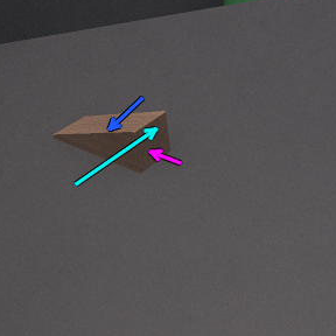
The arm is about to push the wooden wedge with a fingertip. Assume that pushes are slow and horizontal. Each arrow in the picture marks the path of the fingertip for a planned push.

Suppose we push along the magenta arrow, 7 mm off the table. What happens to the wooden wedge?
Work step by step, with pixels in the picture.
The push goes from (179, 162) to (151, 151).
In the picture, it goes mostly left.
The center of mass is at (120, 136). Projected to the push's height, it's at (121, 140).
The push's line passes through the center of mass.
Pushing left, through the center of mass, slides it with almost no turn.
Answer: It slides along with almost no turn.
